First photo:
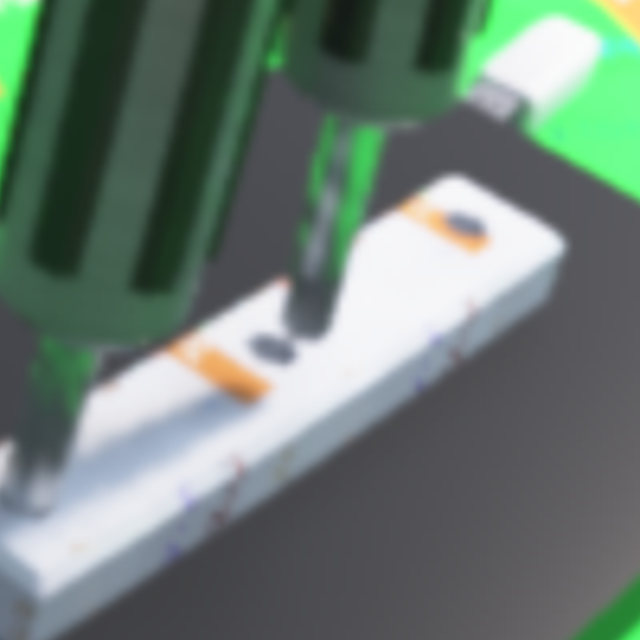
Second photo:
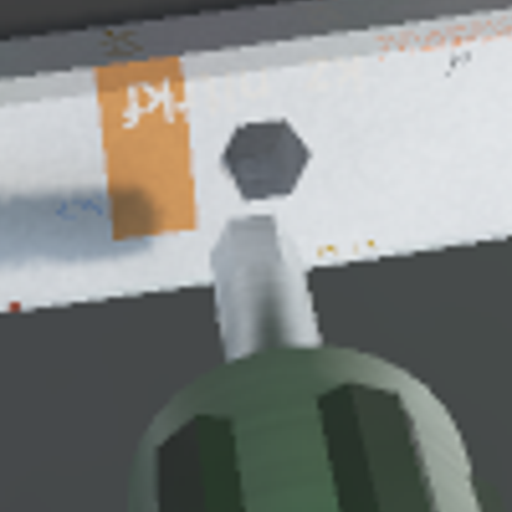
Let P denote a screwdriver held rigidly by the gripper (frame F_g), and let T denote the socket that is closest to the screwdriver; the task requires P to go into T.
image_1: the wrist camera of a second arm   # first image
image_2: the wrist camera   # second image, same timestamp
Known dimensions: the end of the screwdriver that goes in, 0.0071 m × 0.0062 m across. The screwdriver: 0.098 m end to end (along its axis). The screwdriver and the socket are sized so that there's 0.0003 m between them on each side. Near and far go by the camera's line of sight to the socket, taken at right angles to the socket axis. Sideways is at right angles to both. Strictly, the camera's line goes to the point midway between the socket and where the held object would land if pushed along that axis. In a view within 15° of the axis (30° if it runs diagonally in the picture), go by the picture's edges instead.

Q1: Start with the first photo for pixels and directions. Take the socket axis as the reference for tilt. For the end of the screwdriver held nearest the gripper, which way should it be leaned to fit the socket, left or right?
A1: right

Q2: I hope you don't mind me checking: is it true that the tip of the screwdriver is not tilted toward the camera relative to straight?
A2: Yes

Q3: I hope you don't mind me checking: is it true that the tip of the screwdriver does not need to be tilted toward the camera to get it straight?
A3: No

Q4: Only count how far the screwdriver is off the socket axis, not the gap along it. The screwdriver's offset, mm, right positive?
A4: 3.0 mm

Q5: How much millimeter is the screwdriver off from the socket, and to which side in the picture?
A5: 3.0 mm to the right

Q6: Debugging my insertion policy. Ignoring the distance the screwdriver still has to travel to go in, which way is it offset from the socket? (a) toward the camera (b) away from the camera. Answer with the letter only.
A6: a

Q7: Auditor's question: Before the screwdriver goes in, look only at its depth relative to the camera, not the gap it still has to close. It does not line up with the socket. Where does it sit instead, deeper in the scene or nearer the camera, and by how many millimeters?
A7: Nearer the camera, 4.1 mm

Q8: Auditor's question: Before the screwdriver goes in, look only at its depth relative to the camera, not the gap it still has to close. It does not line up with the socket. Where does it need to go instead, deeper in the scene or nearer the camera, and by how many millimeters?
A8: Deeper in the scene, 4.1 mm
